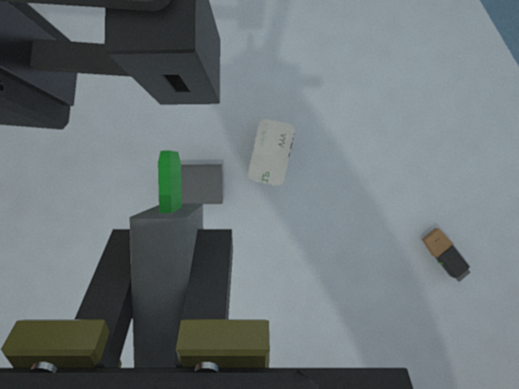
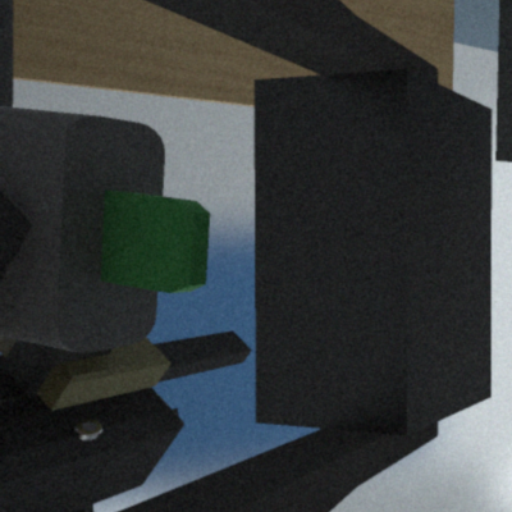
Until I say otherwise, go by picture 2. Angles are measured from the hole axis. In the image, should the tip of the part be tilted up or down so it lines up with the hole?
up
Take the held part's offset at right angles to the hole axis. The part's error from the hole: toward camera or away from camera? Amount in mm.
Toward camera, 2.2 mm.
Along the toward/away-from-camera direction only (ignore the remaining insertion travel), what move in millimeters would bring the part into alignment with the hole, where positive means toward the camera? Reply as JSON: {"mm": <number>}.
{"mm": -2.2}
